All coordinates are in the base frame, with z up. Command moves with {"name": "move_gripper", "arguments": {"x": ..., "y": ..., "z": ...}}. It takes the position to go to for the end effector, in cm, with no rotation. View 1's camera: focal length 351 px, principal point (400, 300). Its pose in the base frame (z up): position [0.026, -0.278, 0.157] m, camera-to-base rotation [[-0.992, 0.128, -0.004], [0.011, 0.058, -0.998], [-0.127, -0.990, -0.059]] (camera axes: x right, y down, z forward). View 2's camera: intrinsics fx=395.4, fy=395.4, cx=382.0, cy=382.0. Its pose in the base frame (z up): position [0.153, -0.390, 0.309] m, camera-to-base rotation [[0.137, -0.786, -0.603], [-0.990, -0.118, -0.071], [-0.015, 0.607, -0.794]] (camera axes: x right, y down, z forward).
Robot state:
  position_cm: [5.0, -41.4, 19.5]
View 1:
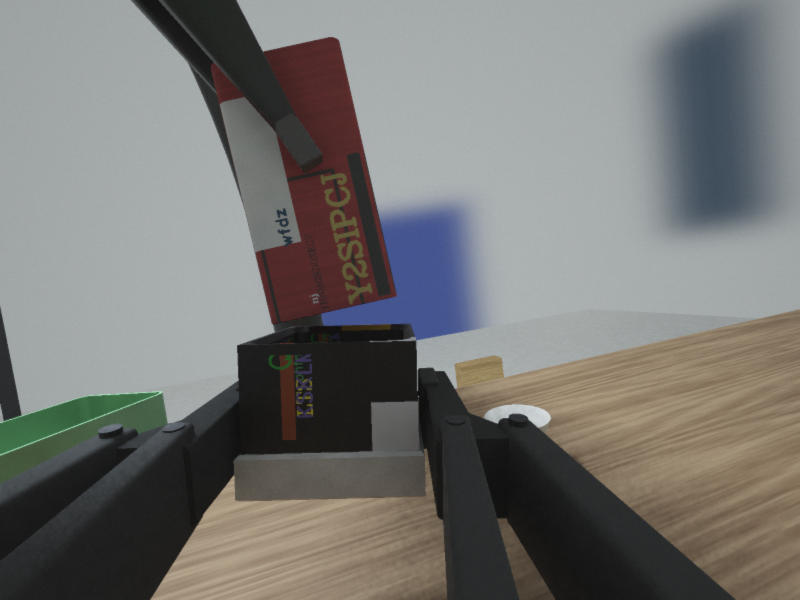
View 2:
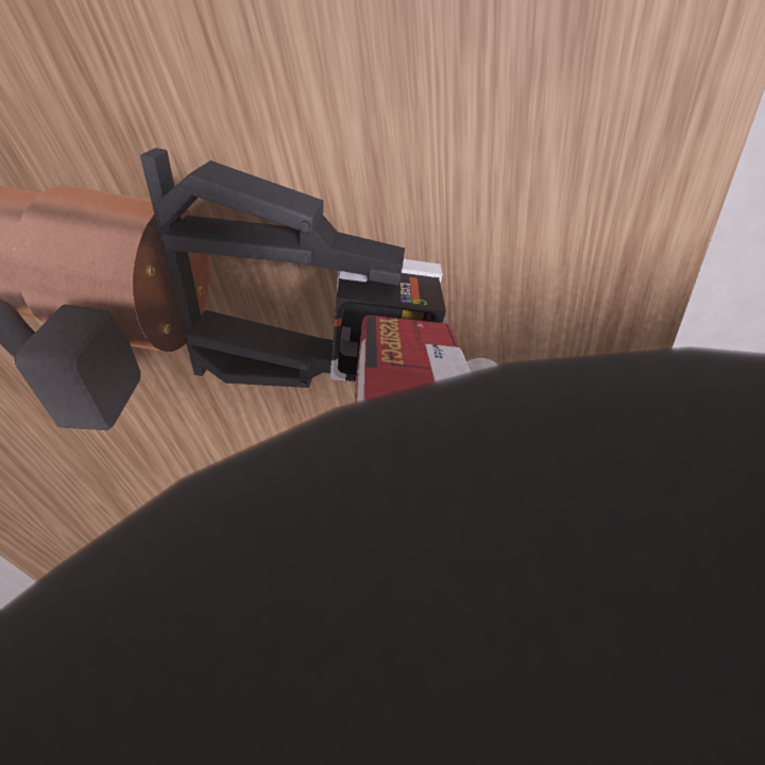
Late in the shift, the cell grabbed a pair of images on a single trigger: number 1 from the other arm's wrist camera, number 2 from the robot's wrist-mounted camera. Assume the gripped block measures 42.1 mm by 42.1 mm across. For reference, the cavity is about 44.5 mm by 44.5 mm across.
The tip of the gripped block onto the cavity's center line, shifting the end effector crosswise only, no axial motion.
{"name": "move_gripper", "arguments": {"x": 4.9, "y": -40.5, "z": 19.5}}
